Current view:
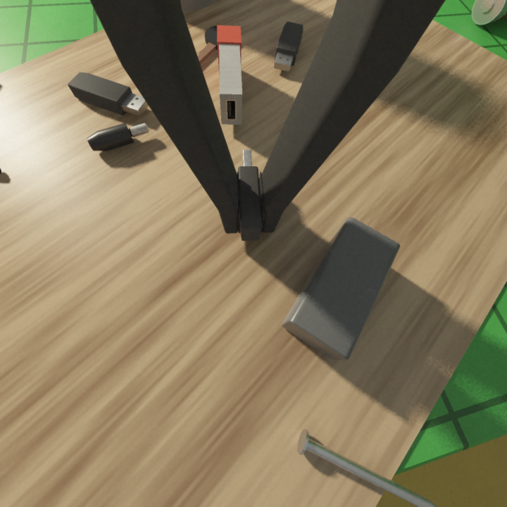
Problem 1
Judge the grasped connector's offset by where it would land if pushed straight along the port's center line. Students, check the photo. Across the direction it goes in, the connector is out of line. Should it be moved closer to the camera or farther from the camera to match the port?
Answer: Closer
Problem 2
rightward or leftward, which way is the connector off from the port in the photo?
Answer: rightward
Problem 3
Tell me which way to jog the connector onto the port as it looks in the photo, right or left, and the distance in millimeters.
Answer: Left, 7.5 millimeters
